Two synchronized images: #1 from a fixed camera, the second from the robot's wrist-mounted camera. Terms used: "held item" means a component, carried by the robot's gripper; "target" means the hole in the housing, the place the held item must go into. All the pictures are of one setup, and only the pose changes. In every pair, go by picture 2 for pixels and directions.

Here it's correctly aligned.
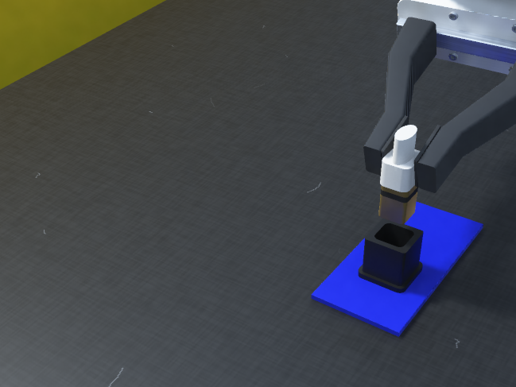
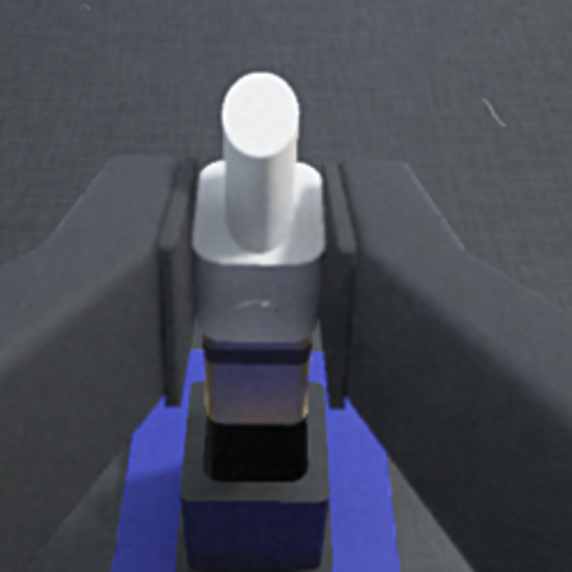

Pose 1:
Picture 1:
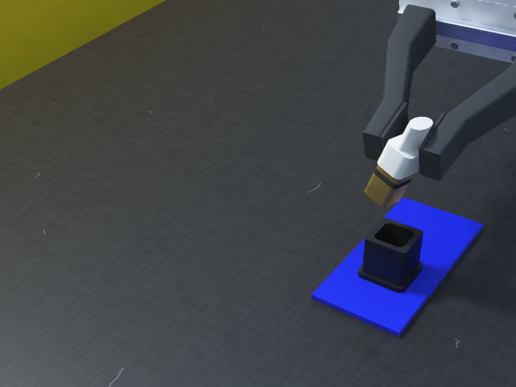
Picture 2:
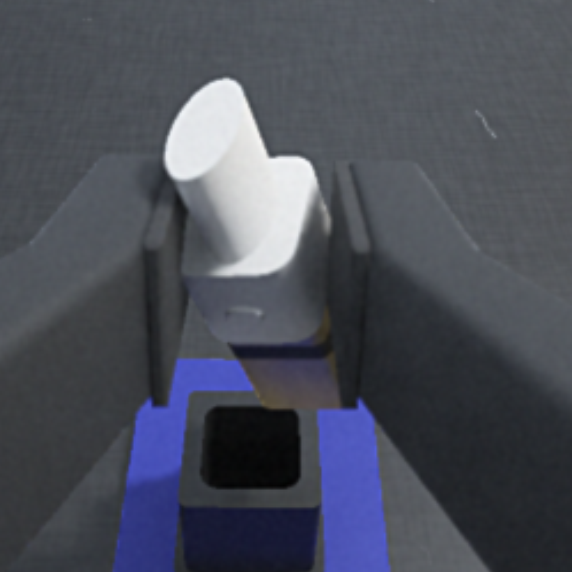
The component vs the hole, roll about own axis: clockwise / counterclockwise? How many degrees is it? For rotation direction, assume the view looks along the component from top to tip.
Clockwise, 12°

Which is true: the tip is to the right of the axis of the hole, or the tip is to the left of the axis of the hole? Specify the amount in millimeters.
Right, 9 mm

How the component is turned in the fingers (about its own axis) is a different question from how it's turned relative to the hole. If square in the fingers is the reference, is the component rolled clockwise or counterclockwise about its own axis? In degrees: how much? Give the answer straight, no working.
Clockwise, 12°
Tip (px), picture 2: [313, 369]

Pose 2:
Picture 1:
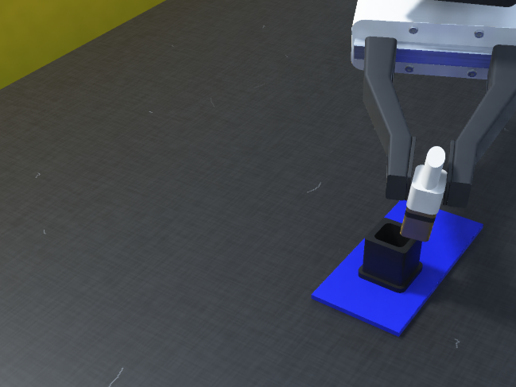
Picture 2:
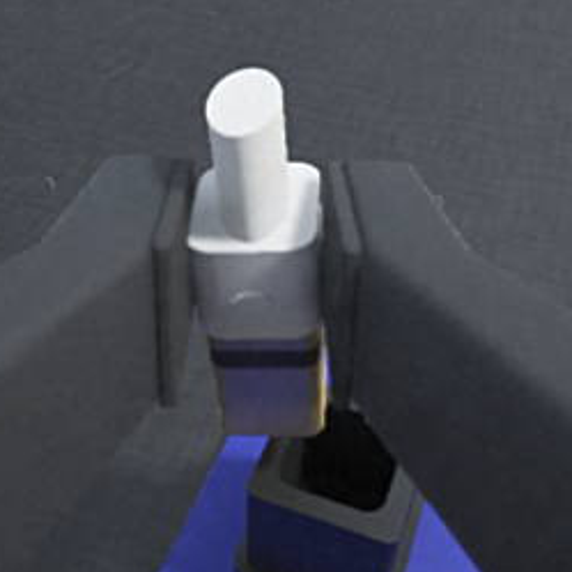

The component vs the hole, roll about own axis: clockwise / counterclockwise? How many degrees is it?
Counterclockwise, 17°

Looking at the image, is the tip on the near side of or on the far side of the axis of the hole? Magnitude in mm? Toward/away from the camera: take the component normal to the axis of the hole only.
Far side, 3 mm

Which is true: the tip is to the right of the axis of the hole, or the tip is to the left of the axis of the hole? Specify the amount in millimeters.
Left, 11 mm

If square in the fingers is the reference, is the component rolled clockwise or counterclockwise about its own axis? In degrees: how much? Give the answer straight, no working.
Clockwise, 4°
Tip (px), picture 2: [275, 399]

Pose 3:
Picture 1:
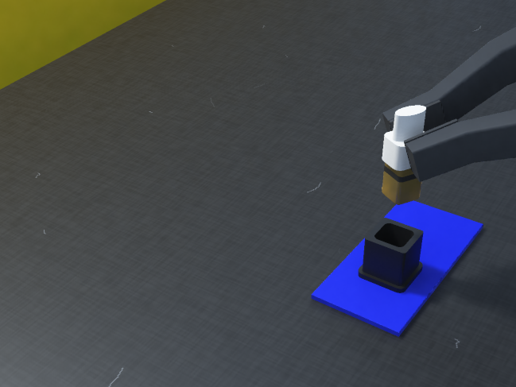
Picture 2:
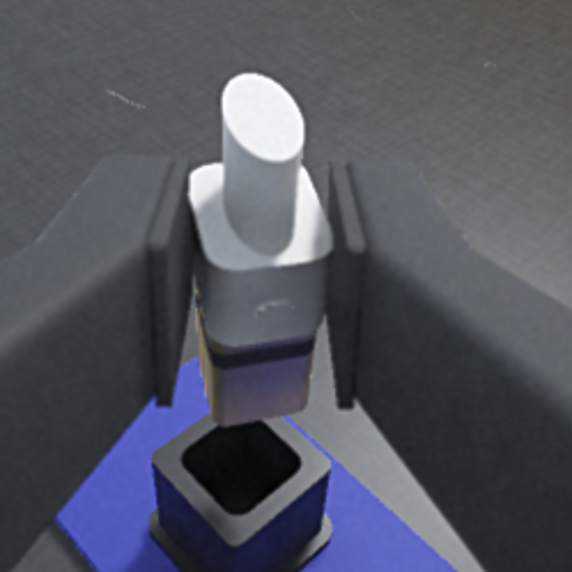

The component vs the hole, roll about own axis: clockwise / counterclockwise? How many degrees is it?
Clockwise, 29°

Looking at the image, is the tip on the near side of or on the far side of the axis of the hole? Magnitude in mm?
Near side, 2 mm

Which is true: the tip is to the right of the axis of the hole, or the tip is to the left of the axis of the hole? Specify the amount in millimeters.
Right, 1 mm

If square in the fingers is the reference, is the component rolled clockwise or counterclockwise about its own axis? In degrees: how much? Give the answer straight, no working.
Counterclockwise, 14°
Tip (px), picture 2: [251, 382]

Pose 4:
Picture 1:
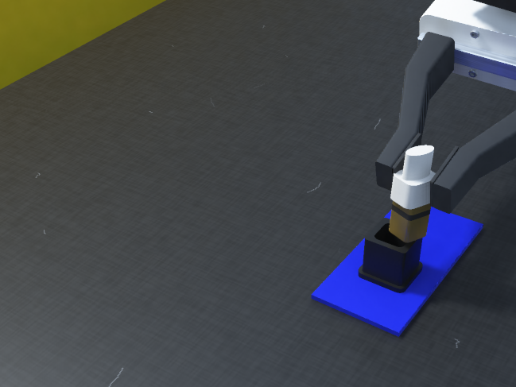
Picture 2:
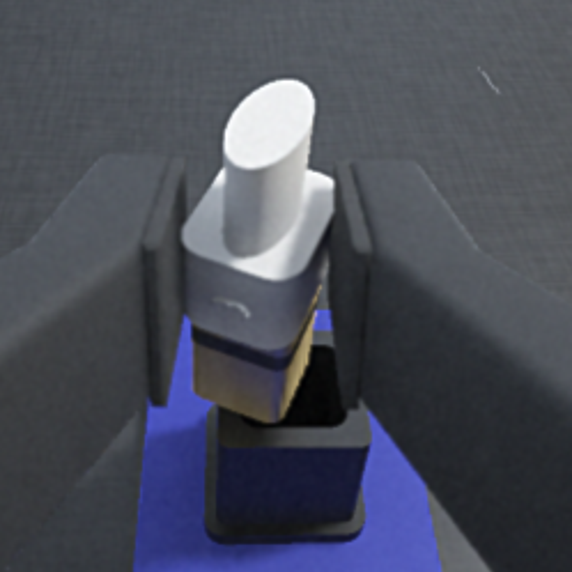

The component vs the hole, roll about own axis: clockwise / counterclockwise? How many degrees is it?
Clockwise, 23°

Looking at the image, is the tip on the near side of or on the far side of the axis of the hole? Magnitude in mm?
Near side, 1 mm

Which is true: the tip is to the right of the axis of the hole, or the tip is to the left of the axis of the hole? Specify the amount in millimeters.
Left, 6 mm

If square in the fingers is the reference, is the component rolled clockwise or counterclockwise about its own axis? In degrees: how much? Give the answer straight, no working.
Clockwise, 21°
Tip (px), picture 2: [251, 374]

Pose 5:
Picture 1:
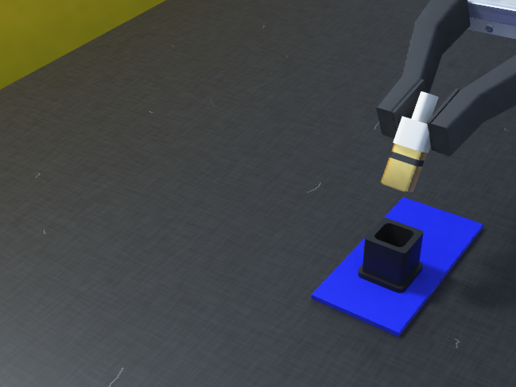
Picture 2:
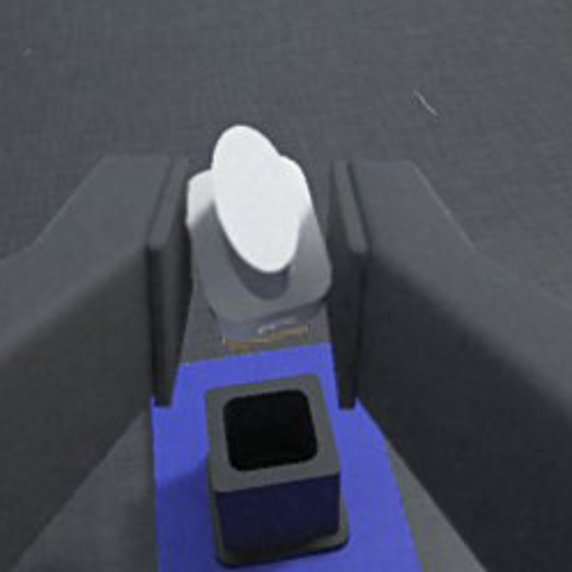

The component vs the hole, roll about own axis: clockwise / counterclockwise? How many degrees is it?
Counterclockwise, 6°

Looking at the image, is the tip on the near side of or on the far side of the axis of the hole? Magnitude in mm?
Far side, 3 mm

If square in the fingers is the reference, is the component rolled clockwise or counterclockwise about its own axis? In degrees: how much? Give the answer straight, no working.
Counterclockwise, 16°
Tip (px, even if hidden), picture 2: [258, 299]
